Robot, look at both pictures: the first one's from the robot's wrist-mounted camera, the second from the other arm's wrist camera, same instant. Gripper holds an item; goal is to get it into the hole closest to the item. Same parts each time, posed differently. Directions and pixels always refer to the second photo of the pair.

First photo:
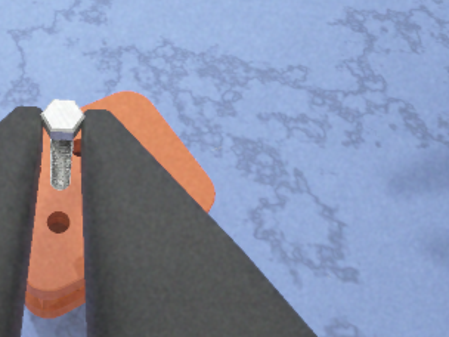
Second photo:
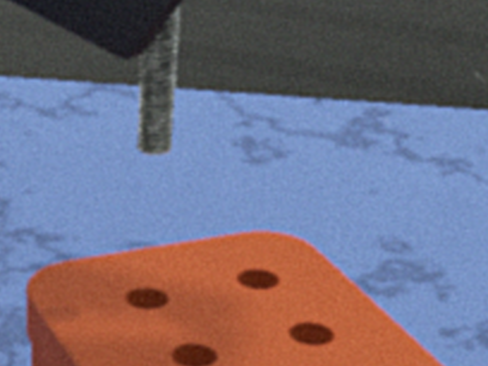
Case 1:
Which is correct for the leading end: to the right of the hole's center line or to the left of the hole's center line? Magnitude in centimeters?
0.0 cm
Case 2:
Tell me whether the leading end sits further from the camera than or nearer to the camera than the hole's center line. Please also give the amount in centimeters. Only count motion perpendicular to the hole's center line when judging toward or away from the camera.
0.0 cm
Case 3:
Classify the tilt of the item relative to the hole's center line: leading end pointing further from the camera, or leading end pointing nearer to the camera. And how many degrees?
0 deg
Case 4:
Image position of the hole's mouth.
(146, 298)

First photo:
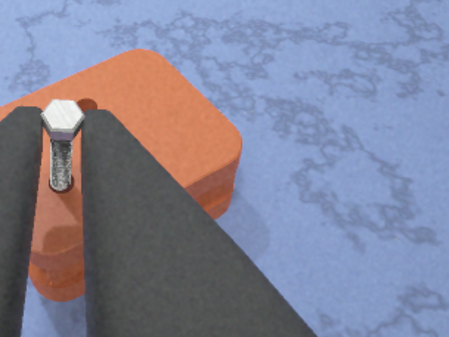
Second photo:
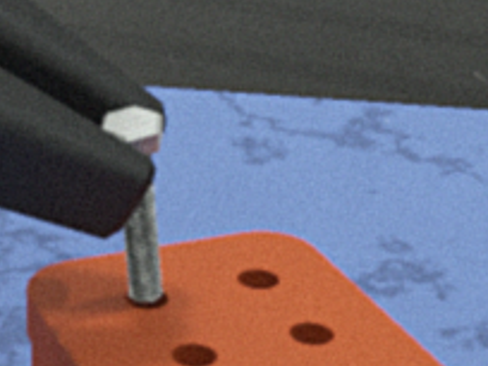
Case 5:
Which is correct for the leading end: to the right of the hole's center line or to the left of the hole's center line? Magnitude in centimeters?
0.0 cm
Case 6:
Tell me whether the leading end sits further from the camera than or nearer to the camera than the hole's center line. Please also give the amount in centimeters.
0.0 cm
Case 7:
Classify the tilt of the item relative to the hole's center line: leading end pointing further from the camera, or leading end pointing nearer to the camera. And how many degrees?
further, 7 deg
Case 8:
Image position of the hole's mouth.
(146, 298)

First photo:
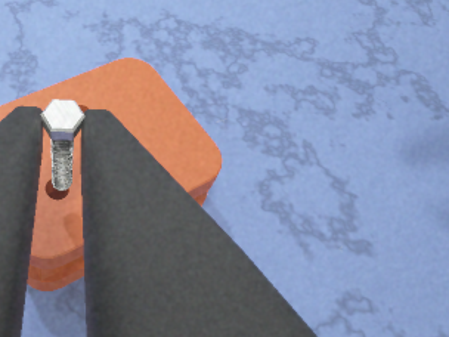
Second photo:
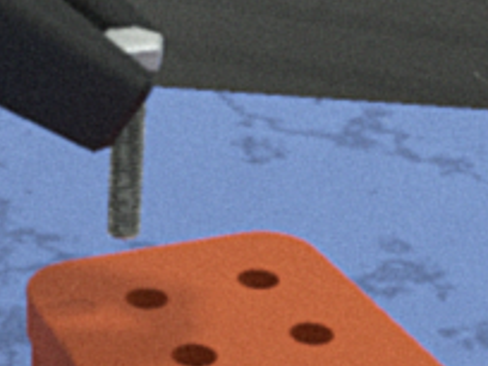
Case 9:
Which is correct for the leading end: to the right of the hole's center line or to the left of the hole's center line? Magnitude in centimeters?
left, 0.4 cm
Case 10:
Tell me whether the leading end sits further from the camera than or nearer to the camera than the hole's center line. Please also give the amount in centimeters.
nearer, 0.1 cm
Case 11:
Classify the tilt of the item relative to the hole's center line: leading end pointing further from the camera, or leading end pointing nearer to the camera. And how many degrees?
nearer, 1 deg
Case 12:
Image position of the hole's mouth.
(146, 298)
